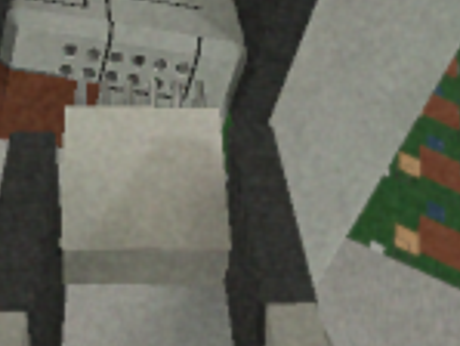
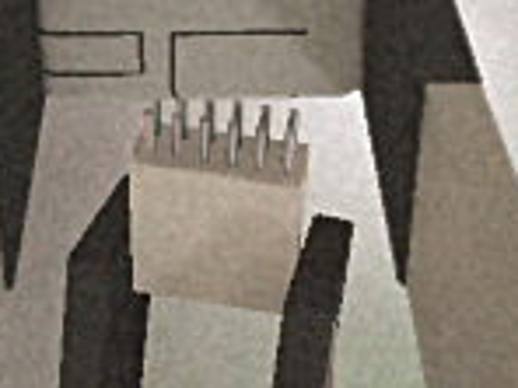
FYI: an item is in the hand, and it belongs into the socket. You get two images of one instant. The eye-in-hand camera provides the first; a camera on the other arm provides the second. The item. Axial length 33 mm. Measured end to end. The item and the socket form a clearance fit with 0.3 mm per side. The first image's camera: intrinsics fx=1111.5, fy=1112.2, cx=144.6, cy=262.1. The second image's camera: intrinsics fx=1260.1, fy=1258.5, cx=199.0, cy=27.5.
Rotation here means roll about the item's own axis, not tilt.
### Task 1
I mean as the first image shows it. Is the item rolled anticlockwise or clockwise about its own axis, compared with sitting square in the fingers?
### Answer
clockwise
